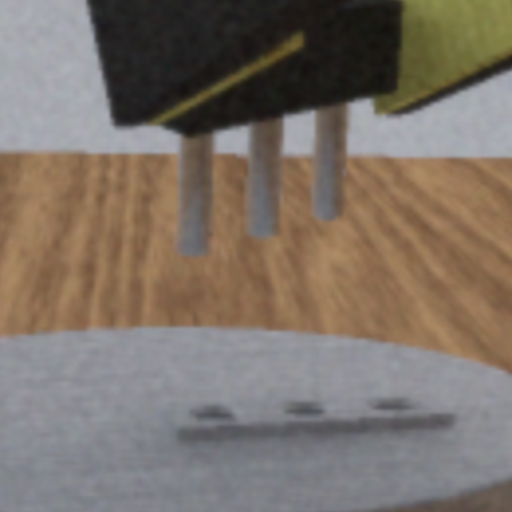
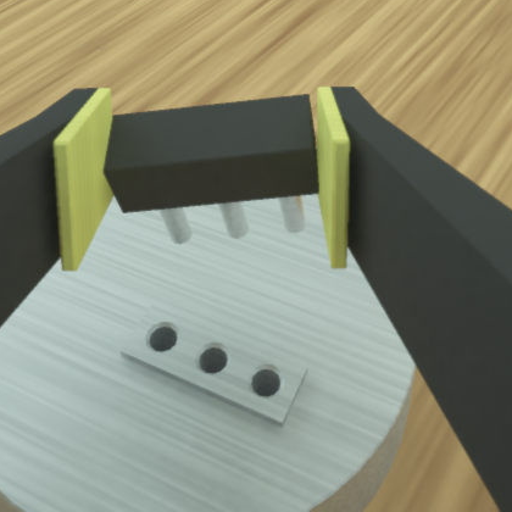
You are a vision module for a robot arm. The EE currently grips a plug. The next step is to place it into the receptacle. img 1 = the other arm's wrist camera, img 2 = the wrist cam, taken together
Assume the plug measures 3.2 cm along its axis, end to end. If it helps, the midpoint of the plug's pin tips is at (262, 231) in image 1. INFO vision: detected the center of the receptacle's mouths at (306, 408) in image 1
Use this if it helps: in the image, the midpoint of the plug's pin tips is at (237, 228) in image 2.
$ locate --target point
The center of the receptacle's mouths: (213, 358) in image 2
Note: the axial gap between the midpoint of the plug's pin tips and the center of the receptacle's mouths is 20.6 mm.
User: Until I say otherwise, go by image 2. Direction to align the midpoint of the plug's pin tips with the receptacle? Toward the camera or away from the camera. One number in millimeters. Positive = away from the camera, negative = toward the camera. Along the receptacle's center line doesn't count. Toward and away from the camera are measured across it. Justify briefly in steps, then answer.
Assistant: Image 2: lower end at (237, 228), receptacle at (213, 358)
Image 1: lower end at (262, 231), receptacle at (306, 408)
Let g be the gap along the axis, d the offset away from image 2's camera, and s the offset to the right in image 2
s ≈ 7.0 mm
In image 2 it looks 24.1 mm out along the axis: 0.55 g + 0.84 d - 0.03 s = 24.1
In image 1 it looks 23.8 mm out along the axis: 0.97 g + 0.16 d + 0.18 s = 23.8
Solving: g = 20.7 mm, d = 15.4 mm
Answer: -15.4

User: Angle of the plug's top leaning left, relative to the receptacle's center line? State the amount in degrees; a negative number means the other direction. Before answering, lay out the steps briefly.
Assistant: Lower end at (237, 228)
30 mm back along its center line: (210, 138)
If it were straight, that would be at (231, 117)
The difference has a component of 23.1 px left
At about 5.48 px/mm, that's 23.1 / 5.48 = 4.2 mm
Its top leans asin(4.2 / 30) = 8° that way, so its lower end points right
Answer: 8

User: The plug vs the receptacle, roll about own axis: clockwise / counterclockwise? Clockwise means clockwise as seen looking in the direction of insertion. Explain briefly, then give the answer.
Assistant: Across its lower end, its midline runs from (171, 235) to (305, 222)
Matched to the receptacle, that would run from (179, 209) to (300, 249)
So it's rolled about 25° counterclockwise
Answer: counterclockwise

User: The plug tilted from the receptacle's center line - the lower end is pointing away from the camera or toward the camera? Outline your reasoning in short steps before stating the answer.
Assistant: Lower end at (237, 228)
30 mm back along its center line: (210, 138)
If it were straight, that would be at (231, 117)
The difference has a component of 16.2 px toward the camera
At about 3.59 px/mm, that's 16.2 / 3.59 = 4.5 mm
Its top leans asin(4.5 / 30) = 9° that way, so its lower end points away from the camera
Answer: away
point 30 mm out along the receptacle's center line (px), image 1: (312, 179)
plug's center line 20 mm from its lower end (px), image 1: (267, 93)
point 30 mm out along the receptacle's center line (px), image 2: (204, 262)
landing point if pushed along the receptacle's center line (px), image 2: (241, 291)
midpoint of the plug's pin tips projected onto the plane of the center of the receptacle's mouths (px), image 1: (258, 379)
